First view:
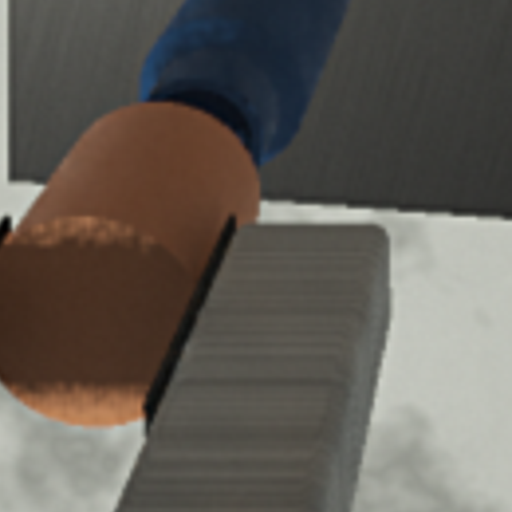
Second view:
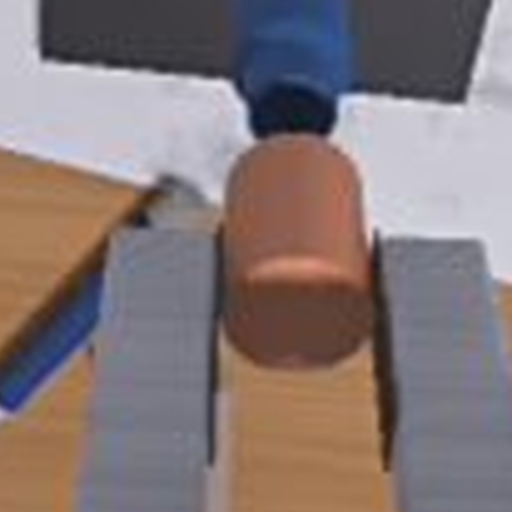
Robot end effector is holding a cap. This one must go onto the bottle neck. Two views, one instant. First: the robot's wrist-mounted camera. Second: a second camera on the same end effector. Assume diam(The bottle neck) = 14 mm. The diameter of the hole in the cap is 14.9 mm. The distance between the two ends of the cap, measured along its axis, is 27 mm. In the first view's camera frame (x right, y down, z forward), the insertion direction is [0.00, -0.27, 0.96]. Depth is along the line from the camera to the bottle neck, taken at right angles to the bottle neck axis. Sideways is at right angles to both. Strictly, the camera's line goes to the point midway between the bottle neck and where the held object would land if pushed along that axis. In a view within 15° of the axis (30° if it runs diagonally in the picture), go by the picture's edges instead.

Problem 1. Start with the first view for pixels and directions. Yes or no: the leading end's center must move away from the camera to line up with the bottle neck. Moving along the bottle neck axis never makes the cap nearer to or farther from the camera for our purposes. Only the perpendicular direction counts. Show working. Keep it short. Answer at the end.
The first view: leading end at [163, 193], bottle neck at [198, 139]
The second view: leading end at [293, 189], bottle neck at [292, 116]
Let g be the gap along the axis, d the offset away from the first view's camera, and s the offset to the right in the first view
s ≈ -0.6 mm
In the first view it looks 6.1 mm out along the axis: 0.42 g + 0.91 d = 6.1
In the second view it looks 10.2 mm out along the axis: 0.53 g - 0.7 d - 0.48 s = 10.2
Solving: g = 17.1 mm, d = -1.2 mm
=> yes
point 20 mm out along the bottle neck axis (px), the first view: [155, 218]
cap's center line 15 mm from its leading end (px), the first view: [125, 261]
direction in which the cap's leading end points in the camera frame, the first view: [0.00, -0.27, 0.96]
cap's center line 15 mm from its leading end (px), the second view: [295, 257]
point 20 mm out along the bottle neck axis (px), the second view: [294, 194]
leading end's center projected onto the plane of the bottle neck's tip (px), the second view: [290, 123]
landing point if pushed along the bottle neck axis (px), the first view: [199, 127]
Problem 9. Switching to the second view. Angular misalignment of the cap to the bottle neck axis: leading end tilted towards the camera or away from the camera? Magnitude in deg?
1° towards
